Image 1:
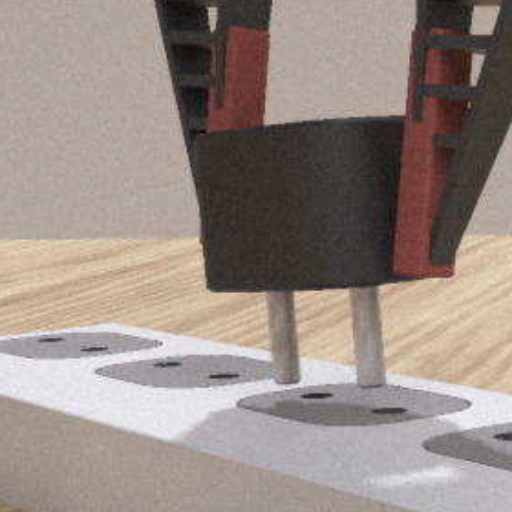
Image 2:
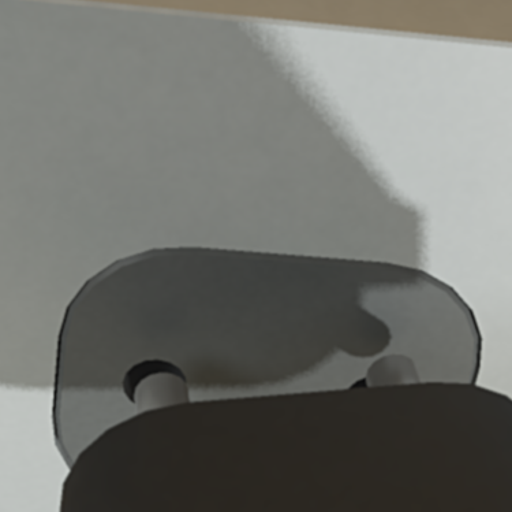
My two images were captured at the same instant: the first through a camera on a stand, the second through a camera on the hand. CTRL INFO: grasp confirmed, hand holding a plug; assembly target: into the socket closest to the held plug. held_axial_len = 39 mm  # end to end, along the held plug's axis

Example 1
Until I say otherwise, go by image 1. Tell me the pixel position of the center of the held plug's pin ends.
(328, 385)
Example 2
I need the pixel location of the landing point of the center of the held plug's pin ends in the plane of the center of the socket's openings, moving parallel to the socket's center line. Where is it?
(329, 406)
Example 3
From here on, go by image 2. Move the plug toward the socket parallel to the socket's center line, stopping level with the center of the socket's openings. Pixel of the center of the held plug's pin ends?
(274, 354)
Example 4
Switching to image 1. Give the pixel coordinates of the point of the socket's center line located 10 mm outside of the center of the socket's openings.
(349, 338)
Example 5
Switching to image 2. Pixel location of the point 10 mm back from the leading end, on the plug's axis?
(294, 466)
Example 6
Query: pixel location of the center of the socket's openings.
(265, 392)
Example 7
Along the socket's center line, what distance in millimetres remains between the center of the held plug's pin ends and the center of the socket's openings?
3.3 mm
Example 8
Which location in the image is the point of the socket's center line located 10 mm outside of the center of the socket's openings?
(273, 475)
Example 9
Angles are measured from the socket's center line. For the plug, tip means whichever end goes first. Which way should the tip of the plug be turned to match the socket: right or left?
Right
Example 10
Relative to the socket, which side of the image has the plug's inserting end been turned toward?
Left
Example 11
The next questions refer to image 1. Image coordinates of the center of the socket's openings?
(352, 403)
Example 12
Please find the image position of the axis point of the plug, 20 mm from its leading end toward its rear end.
(317, 253)
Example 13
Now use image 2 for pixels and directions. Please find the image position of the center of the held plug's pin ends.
(276, 380)
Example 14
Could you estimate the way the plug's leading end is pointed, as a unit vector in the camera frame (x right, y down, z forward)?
[-0.12, -0.52, 0.85]
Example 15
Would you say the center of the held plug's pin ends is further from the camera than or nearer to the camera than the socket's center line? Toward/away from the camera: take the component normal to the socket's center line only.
nearer
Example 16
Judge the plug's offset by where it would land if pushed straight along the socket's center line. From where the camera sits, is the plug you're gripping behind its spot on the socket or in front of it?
In front
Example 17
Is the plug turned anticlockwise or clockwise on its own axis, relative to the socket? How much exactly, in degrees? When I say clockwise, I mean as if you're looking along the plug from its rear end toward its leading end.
8° anticlockwise
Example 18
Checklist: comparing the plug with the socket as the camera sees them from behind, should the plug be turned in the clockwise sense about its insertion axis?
Yes
